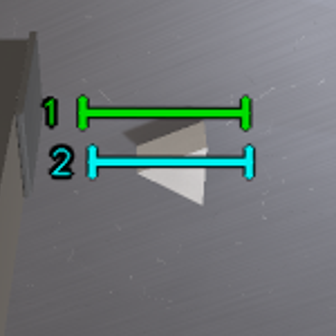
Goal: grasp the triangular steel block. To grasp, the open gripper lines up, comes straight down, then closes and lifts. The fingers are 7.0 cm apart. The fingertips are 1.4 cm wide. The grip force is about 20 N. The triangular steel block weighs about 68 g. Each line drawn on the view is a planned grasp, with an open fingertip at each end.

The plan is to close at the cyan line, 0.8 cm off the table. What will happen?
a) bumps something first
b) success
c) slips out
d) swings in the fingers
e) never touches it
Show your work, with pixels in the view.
Open fingertips: (92, 161) and (249, 162)
Way in: clear.
The fingers overlap it by 0.9 cm from their tips.
Width at the pads: 2.8 cm
Once gripped, the pads press on it head-on.
Weight: about 68 g
Center of mass: (181, 162), 0.4 cm horizontally from the middle of where it's gripped
The pads can hold that.
Answer: b
